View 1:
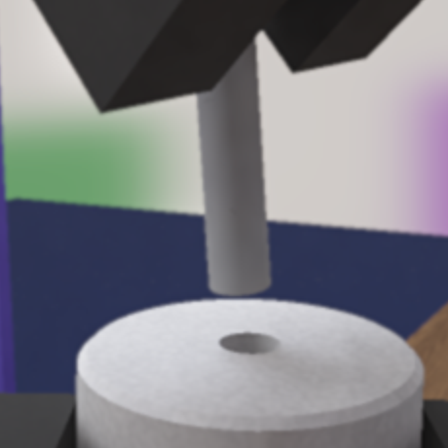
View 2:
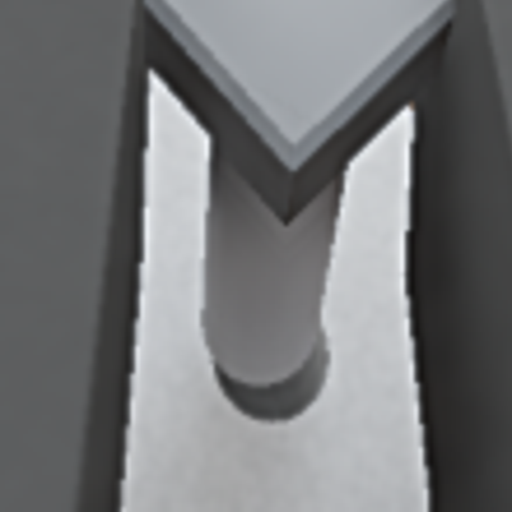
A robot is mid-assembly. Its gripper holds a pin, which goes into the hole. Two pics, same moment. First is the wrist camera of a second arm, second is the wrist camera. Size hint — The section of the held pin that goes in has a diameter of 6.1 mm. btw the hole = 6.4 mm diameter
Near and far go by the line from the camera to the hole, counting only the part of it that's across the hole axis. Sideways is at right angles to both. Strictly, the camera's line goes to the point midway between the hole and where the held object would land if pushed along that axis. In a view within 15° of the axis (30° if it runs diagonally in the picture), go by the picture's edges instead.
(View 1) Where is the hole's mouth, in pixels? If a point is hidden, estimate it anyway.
(250, 342)

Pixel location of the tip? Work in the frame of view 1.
(240, 284)

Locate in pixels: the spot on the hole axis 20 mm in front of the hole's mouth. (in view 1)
(255, 147)

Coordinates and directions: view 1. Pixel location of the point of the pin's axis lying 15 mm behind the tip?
(230, 136)

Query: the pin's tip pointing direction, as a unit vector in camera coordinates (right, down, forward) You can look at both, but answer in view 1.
[0.06, 0.98, 0.17]

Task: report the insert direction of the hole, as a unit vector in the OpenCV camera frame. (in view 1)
[-0.03, 1.00, 0.09]

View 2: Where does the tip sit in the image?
(260, 318)

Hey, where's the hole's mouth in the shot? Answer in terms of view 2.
(271, 355)

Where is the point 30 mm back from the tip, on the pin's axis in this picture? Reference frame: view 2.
(284, 107)

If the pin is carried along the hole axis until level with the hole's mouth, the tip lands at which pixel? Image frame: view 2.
(241, 351)

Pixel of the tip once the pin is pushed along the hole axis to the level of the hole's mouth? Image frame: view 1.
(238, 346)

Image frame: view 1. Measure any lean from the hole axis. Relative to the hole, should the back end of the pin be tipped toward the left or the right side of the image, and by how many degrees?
Toward the right side, 5 degrees

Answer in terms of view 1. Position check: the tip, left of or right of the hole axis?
Left

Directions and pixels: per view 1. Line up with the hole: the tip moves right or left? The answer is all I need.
Right

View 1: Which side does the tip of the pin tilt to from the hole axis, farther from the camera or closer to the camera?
Farther

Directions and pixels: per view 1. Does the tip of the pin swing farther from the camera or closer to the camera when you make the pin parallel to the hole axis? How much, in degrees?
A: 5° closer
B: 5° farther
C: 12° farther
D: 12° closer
A

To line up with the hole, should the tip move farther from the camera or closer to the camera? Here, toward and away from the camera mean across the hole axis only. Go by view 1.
Farther

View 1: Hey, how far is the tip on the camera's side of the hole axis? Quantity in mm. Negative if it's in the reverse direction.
1
